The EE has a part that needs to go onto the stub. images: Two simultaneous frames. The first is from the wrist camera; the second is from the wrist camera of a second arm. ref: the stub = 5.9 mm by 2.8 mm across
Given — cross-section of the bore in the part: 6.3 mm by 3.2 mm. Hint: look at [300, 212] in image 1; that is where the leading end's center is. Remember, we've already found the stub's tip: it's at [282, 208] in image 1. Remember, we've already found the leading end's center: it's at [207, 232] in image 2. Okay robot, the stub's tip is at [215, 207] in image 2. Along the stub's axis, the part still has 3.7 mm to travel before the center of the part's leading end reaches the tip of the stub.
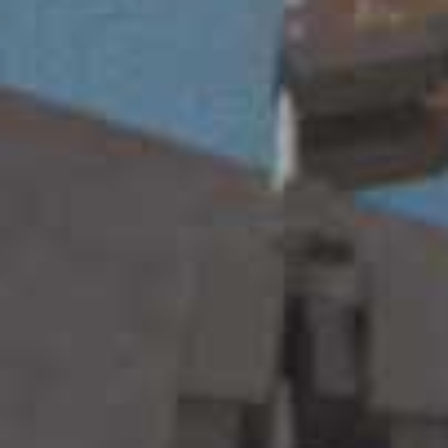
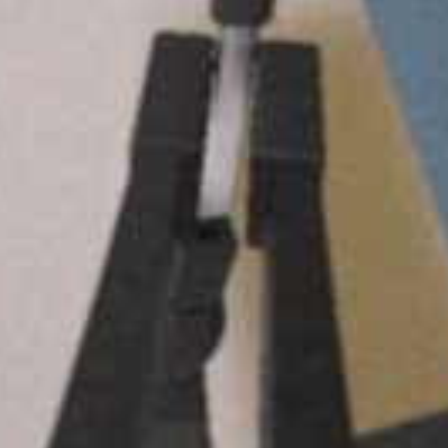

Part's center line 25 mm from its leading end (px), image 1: [310, 285]
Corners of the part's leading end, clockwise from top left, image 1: [282, 173], [332, 183], [317, 249], [267, 240]
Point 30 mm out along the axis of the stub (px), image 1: [275, 319]
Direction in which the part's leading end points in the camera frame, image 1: [-0.04, -0.36, 0.93]
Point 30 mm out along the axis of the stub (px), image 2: [204, 296]
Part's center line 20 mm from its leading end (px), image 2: [187, 298]
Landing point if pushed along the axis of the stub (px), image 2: [208, 220]
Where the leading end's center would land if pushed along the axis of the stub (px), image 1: [300, 200]

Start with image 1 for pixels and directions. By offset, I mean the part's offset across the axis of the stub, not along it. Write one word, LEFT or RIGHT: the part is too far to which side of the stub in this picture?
RIGHT

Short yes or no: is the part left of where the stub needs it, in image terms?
No

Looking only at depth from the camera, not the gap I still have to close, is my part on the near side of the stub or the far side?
It's on the near side.

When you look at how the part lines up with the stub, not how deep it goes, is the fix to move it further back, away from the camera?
Yes

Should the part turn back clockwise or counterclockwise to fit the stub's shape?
counterclockwise

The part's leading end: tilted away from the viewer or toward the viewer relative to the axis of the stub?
Away

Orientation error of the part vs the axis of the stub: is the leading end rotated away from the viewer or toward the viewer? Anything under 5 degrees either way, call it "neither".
Away
